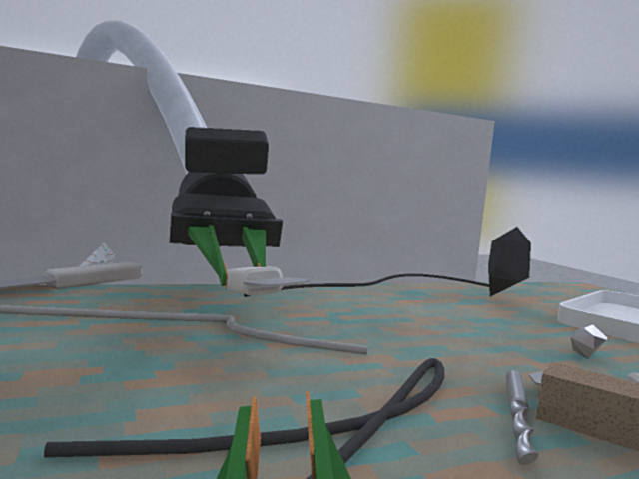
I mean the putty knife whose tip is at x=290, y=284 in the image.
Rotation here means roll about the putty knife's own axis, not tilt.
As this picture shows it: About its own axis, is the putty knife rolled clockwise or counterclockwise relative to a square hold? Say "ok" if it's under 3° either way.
counterclockwise
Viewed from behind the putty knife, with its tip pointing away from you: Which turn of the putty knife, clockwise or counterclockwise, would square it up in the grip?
counterclockwise
